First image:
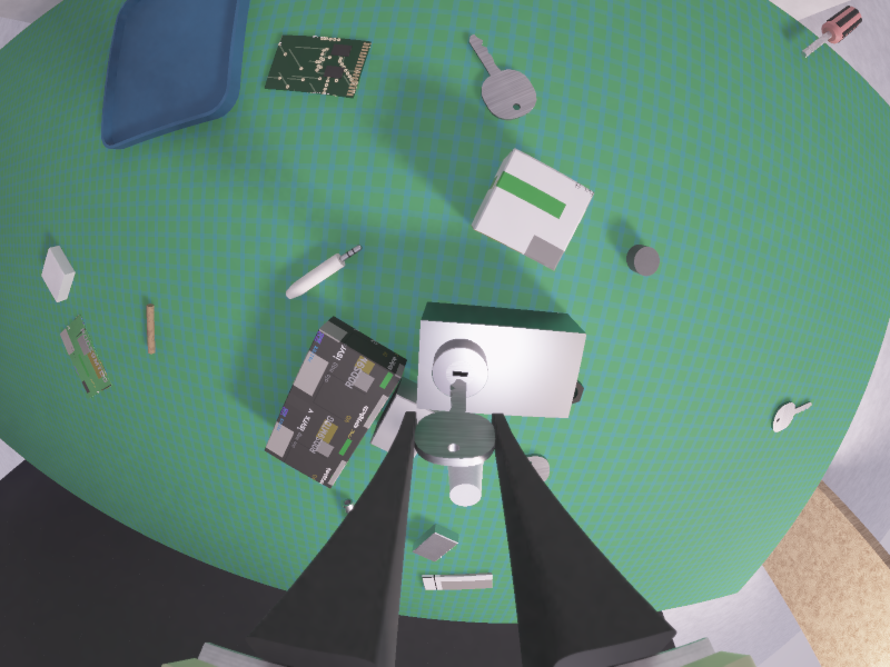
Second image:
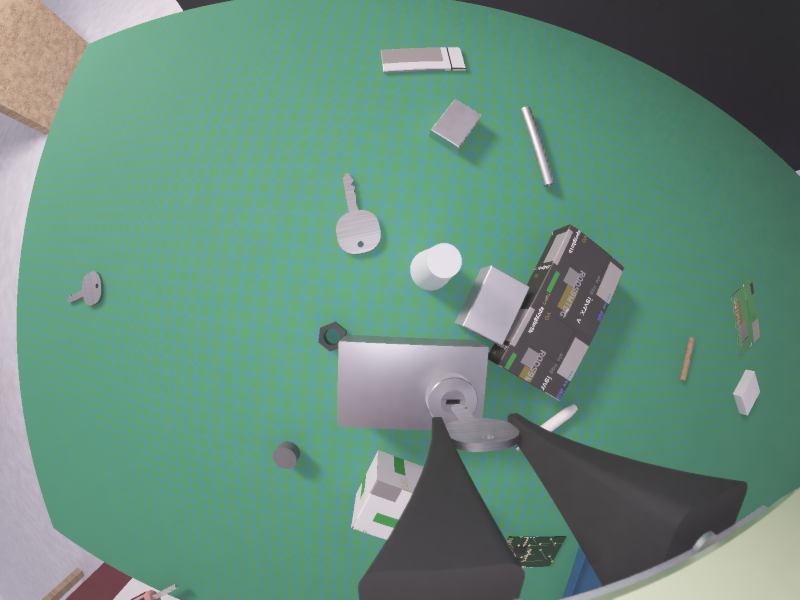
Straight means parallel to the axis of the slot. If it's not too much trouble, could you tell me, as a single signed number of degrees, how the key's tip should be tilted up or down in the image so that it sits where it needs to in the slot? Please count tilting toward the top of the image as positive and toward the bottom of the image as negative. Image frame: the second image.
+2°

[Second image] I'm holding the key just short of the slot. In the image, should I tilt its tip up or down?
Up

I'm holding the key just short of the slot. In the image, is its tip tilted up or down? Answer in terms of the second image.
Down
